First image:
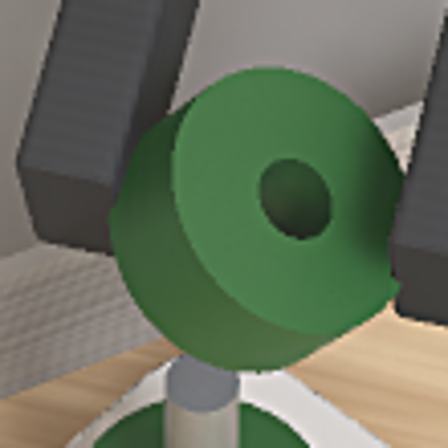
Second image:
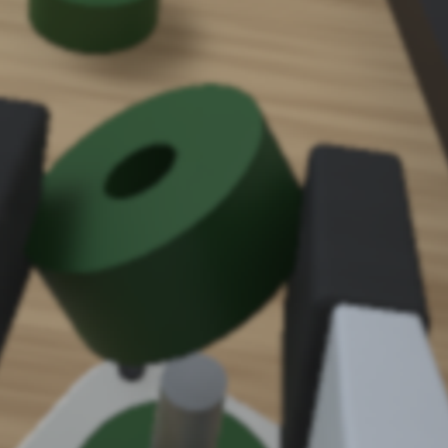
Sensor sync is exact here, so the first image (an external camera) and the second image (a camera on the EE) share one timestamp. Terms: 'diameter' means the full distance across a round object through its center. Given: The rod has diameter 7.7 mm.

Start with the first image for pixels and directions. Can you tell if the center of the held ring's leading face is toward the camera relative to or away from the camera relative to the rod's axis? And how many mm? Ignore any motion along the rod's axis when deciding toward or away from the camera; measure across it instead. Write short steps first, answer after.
The first image: leading end at (228, 242), rod at (201, 382)
The second image: leading end at (194, 262), rod at (194, 380)
Let g be the gap along the axis, d the offset away from the first image's camera, and s the offset to the right in the first image
s ≈ 2.5 mm
In the first image it looks 13.6 mm out along the axis: 0.58 g + 0.82 d = 13.6
In the second image it looks 11.3 mm out along the axis: 0.61 g - 0.76 d - 0.21 s = 11.3
Solving: g = 21.3 mm, d = 1.5 mm
So: Away, 1.5 mm

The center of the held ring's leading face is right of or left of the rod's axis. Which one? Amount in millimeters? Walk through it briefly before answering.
Leading end at (228, 242), rod at (201, 382)
Gap along the axis ≈ 21.4 mm
Pushed straight on, it lands at (226, 369)
Its miss has a component of 24.5 px right
Scale that way ≈ 9.81 px/mm
Offset = 24.5 / 9.81 = 2.5 mm
So: Right, 2.5 mm

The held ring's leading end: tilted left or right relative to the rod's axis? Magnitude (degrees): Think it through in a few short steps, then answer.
Leading end at (228, 242)
10 mm back along its center line: (281, 208)
If it were straight, that would be at (229, 179)
The difference has a component of 52.1 px right
At about 10.41 px/mm, that's 52.1 / 10.41 = 5.0 mm
Its top leans asin(5.0 / 10) = 30° that way, so its leading end points left
So: Left, 30°

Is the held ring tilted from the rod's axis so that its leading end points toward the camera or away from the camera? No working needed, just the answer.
Away
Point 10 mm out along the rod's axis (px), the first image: (202, 323)
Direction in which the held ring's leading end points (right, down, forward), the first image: [-0.53, 0.35, 0.78]
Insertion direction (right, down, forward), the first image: [-0.03, 0.62, 0.78]
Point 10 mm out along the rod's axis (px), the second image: (204, 321)
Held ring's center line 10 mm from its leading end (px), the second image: (152, 190)
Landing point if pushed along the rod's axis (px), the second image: (174, 394)

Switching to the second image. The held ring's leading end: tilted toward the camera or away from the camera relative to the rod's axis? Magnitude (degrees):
Toward, 5°

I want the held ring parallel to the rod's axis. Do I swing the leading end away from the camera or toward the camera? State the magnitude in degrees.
Away, 5°

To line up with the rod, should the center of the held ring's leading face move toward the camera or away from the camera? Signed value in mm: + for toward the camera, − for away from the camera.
-2.2
